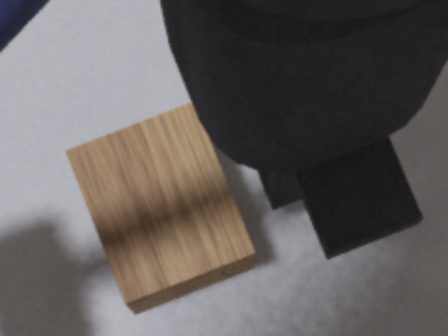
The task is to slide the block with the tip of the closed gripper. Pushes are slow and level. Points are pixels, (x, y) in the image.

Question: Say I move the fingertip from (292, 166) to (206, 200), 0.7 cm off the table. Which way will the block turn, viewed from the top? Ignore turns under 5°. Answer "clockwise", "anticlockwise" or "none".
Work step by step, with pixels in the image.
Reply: In the image, it goes mostly left.
The center of mass is at (163, 211). Projected to the push's height, it's at (165, 216).
The push's line passes through the center of mass.
Pushing left, through the center of mass, slides it with almost no turn.
Answer: none
